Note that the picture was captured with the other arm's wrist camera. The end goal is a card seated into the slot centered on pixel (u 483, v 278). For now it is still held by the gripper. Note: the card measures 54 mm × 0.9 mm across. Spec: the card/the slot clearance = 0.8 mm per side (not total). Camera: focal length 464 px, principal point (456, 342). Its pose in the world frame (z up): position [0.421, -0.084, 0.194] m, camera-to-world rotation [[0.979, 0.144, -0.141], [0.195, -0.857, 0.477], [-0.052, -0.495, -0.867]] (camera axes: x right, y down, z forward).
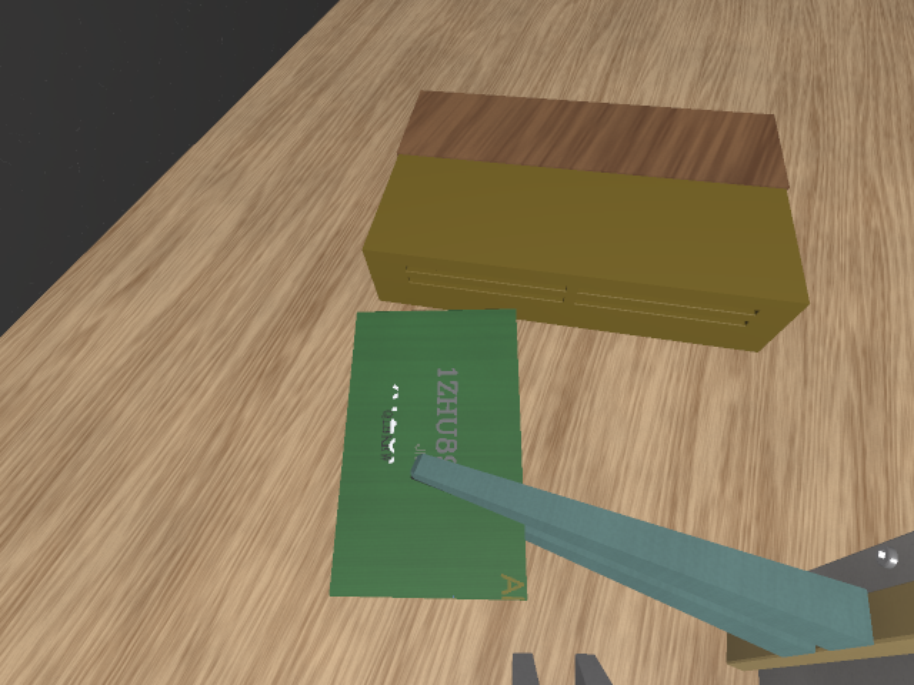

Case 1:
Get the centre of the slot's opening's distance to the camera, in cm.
16.1 cm
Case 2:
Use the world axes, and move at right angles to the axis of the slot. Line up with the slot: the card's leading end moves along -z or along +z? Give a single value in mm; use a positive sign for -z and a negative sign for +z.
-2.9
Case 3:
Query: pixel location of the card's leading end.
(435, 310)
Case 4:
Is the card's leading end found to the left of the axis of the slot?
yes
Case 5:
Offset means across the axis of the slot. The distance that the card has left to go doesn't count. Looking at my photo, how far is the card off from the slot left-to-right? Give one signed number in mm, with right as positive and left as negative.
-13.4 mm
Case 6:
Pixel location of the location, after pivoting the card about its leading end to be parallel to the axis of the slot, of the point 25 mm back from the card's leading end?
(418, 376)
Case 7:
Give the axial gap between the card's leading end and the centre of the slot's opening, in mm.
13.6
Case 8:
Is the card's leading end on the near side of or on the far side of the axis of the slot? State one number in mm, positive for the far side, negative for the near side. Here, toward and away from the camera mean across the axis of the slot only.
5.4
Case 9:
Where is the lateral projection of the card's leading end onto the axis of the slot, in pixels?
(476, 311)
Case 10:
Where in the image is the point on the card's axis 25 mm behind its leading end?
(433, 381)
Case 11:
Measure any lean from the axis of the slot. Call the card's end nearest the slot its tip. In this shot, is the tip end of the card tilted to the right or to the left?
It's tilted to the left.
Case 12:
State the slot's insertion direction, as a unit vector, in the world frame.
[0.00, 1.00, 0.00]
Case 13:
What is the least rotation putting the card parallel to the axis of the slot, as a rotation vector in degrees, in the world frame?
[-8, 0, -10]
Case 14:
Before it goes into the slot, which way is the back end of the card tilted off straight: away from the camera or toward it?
The back end is tilted 6.5° away from the camera.
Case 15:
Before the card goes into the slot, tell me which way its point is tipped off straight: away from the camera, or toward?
Toward
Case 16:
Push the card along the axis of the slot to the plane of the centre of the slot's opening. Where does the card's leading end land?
(444, 278)
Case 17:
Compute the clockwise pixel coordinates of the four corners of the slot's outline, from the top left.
(405, 266), (566, 286), (565, 291), (406, 271)
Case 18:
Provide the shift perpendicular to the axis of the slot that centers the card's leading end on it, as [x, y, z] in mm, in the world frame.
[14.2, 0.0, 2.9]
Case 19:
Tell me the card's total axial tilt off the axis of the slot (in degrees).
13.2
